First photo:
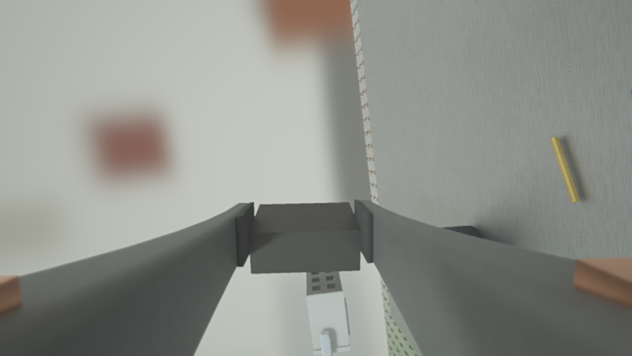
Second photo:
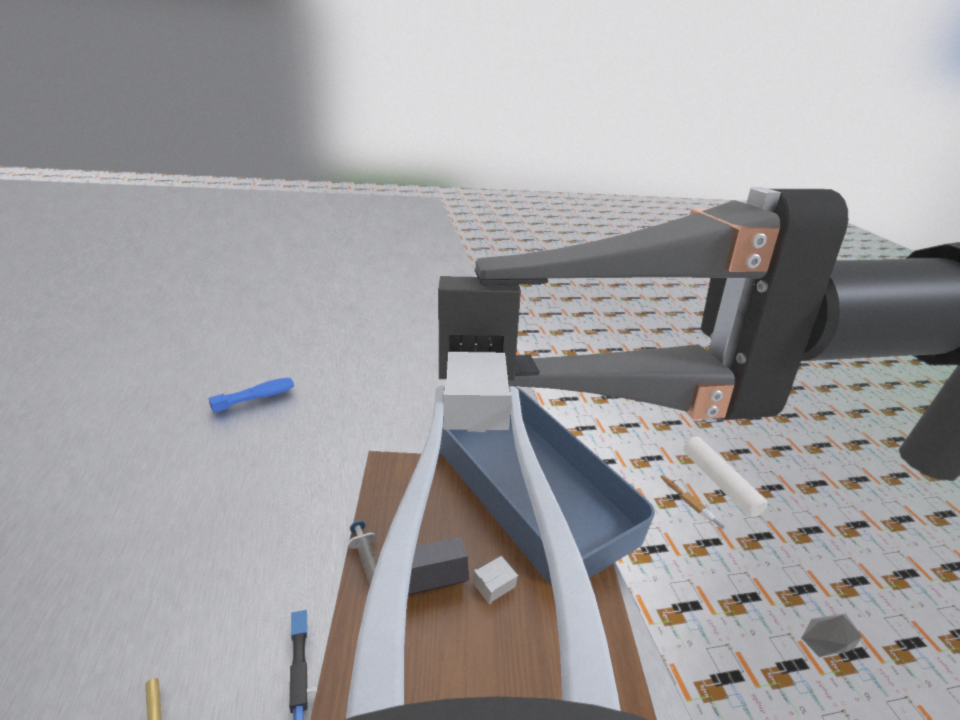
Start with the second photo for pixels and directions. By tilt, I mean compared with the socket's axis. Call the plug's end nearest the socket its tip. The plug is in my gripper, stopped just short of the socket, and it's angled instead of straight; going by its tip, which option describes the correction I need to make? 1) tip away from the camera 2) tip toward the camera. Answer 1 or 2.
1
